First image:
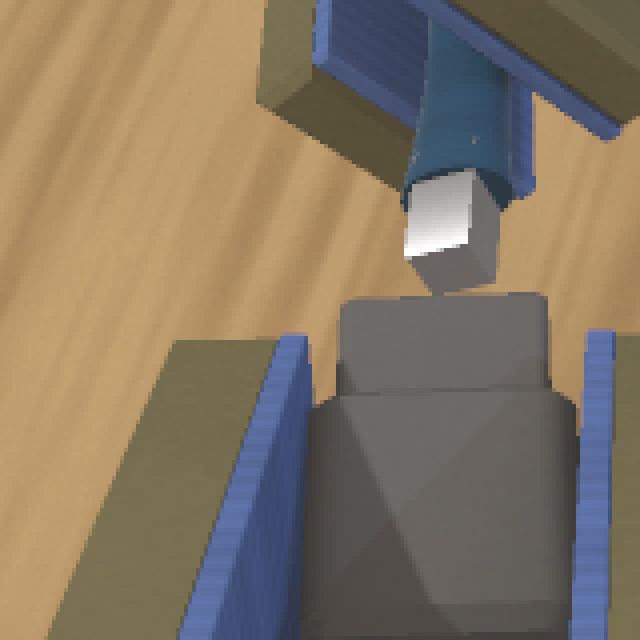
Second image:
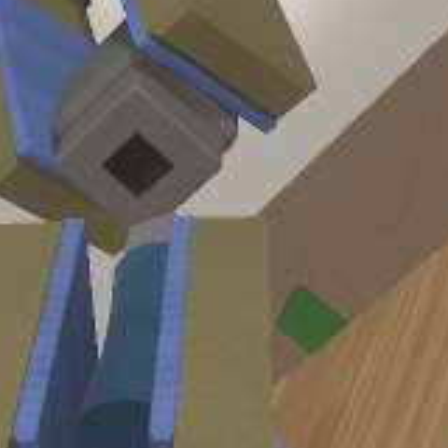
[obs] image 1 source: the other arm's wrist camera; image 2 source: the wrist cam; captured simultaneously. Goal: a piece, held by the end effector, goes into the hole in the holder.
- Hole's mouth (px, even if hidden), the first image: [448, 355]
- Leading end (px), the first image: [450, 270]
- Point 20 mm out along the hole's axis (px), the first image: [450, 127]
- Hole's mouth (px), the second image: [137, 165]
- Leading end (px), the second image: [163, 237]
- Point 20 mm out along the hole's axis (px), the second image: [121, 257]
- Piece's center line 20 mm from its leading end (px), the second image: [137, 353]
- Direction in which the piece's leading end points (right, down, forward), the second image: [0.06, -0.57, 0.82]
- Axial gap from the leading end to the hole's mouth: 11 mm
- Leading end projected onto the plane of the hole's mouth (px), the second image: [168, 190]
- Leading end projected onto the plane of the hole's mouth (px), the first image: [449, 395]

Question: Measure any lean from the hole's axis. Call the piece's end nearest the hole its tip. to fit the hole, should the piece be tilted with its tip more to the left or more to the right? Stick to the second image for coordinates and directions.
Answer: left

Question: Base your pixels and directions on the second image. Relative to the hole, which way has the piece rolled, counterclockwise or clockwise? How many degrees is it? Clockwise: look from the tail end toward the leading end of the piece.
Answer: Clockwise, 21°

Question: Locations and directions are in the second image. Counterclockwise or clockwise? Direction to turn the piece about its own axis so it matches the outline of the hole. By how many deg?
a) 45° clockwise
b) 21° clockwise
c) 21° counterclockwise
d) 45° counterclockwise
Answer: c

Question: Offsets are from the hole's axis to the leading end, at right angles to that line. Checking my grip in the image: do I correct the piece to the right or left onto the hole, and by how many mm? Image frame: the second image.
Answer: Left, 4 mm

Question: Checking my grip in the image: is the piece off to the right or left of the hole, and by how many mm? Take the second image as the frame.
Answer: Right, 4 mm

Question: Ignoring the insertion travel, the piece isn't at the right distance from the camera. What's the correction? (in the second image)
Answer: Bring it closer to the camera.

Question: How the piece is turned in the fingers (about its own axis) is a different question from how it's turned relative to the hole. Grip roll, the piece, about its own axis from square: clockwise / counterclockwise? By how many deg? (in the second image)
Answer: Counterclockwise, 22°

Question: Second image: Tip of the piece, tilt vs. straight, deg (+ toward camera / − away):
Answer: 3°
